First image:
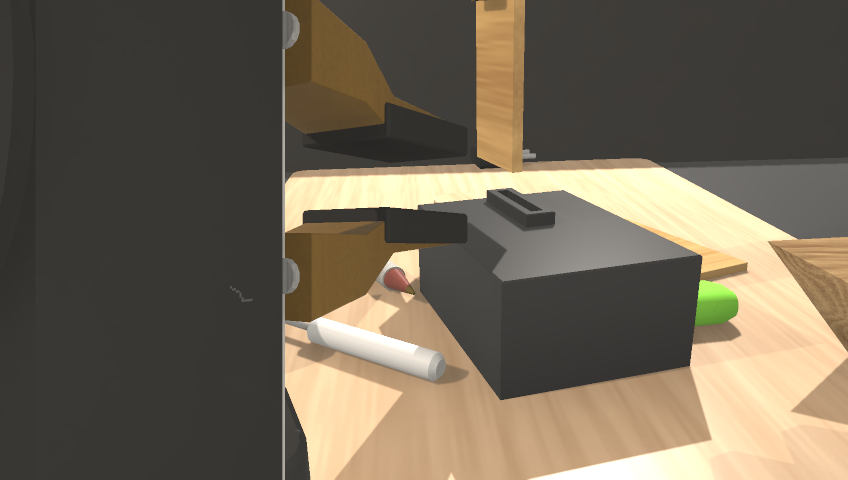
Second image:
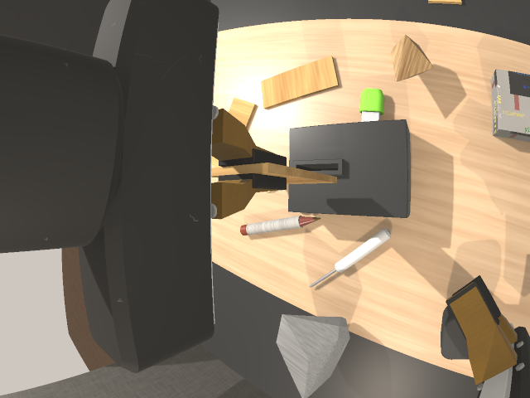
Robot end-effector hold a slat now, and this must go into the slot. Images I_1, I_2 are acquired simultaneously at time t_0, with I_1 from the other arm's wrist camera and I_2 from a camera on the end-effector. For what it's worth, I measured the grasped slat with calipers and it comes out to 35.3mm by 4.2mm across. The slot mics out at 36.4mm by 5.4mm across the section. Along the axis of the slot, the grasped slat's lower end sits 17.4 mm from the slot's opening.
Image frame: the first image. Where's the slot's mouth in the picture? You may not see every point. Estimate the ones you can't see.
[518, 199]
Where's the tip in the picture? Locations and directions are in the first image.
[498, 164]
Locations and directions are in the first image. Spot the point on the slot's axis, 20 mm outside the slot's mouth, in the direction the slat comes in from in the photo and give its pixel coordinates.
[519, 153]
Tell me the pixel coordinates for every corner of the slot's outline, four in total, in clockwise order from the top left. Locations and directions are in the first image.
[496, 190], [507, 189], [543, 210], [530, 211]
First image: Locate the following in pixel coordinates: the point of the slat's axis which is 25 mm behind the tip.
[498, 100]
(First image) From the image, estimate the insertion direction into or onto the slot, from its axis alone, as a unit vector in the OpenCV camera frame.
[0.03, 0.95, 0.32]
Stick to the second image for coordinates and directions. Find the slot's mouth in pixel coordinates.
[316, 167]
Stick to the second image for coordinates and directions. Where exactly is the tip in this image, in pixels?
[314, 180]
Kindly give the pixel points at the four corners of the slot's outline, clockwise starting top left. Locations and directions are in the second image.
[296, 164], [338, 163], [338, 170], [296, 171]
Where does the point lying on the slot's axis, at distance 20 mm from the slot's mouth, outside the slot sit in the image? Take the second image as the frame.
[305, 164]
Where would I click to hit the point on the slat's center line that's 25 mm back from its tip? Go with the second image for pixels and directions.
[298, 178]
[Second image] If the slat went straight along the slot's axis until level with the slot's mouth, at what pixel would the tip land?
[322, 181]
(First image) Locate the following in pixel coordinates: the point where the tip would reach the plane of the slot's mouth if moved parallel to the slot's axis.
[497, 206]
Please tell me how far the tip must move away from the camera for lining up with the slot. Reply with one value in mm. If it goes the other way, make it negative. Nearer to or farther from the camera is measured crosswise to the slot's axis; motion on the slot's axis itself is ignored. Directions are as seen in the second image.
7.9
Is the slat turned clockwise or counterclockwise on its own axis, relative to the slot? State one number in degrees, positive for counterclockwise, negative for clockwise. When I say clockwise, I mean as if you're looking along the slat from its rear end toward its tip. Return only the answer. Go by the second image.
2
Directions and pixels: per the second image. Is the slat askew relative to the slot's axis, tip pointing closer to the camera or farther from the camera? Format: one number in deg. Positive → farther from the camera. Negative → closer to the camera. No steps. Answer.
0
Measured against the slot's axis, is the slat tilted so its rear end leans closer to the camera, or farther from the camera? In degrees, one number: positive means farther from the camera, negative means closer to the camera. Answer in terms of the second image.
0
